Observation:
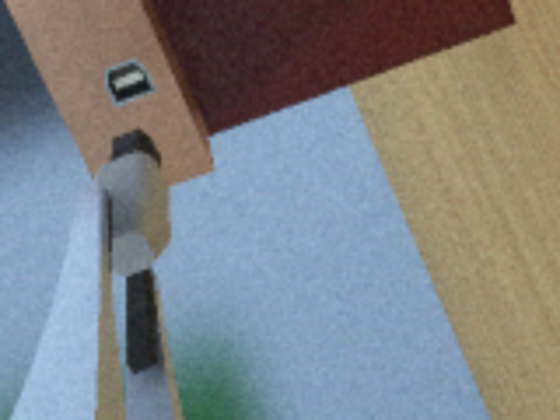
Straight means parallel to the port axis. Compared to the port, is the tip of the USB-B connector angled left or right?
Right.
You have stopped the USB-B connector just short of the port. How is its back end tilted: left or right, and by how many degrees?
Left, 3°
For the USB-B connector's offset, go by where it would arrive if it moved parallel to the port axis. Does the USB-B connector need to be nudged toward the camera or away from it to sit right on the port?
Toward it
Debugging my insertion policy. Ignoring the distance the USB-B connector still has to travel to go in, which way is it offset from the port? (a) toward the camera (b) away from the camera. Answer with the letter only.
b
